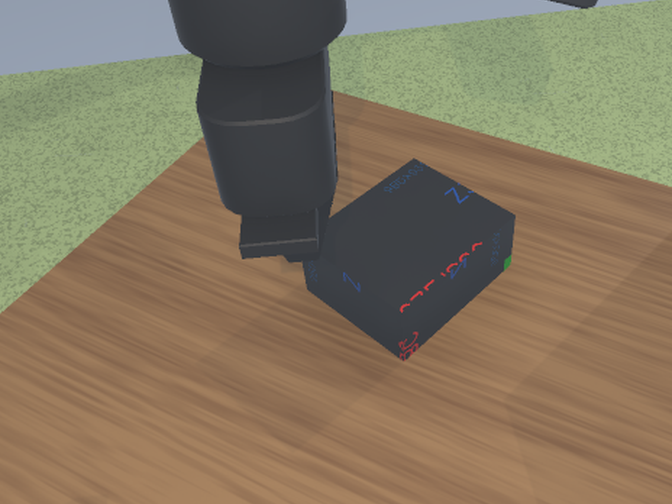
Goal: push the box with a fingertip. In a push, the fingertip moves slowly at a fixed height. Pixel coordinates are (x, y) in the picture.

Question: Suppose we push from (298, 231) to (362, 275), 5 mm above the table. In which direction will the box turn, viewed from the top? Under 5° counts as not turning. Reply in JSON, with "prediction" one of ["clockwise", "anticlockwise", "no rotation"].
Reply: {"prediction": "anticlockwise"}
